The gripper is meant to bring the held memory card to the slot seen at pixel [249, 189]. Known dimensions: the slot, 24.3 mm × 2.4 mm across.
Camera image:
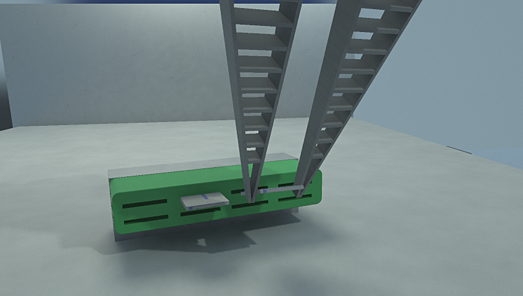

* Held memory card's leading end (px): [260, 191]
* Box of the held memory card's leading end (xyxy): [240, 187, 279, 195]
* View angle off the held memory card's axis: 20 degrees
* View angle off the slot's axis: 25 degrees
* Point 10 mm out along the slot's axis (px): [255, 194]
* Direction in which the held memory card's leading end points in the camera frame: [-0.36, 0.12, 0.93]
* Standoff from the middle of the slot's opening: 19.1 mm
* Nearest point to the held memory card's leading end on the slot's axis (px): [261, 198]
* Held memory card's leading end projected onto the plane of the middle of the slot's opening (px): [249, 183]
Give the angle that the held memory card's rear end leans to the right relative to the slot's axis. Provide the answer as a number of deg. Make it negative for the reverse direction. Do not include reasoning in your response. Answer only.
0
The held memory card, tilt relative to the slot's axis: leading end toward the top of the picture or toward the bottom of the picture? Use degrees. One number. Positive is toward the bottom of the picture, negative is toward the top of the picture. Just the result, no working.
17
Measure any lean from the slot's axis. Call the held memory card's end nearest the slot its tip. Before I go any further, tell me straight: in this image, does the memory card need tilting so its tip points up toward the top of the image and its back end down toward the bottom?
Yes
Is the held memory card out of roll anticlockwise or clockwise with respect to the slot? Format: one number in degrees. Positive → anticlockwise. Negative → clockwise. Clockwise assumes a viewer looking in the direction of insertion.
-2
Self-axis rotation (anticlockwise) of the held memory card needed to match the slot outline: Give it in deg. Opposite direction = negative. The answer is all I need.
2
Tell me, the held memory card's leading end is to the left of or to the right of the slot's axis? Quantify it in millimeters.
0.4 mm left
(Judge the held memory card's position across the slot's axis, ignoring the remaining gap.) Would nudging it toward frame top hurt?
Yes
